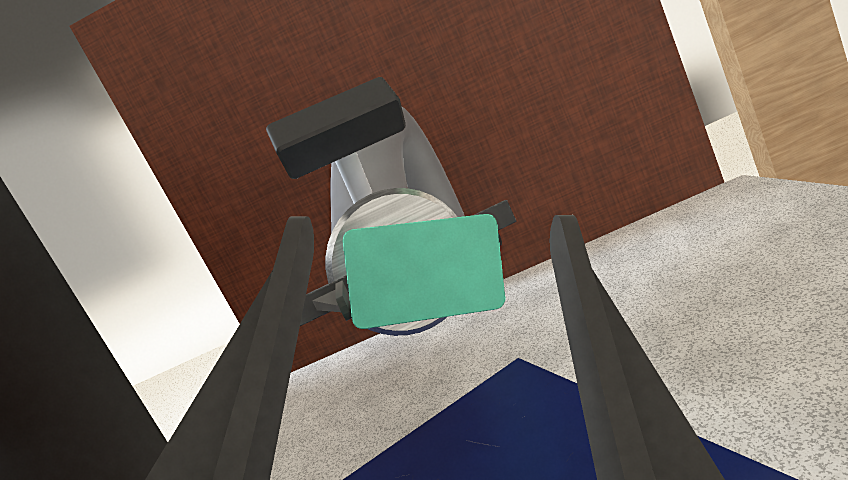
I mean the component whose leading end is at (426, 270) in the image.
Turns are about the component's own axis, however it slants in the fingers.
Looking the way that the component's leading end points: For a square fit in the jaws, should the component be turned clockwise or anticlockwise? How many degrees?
18 deg clockwise
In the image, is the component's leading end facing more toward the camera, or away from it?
Toward
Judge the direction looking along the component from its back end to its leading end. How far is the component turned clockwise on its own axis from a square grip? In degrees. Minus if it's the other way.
-18
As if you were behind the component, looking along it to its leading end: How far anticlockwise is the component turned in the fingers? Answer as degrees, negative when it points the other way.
+18
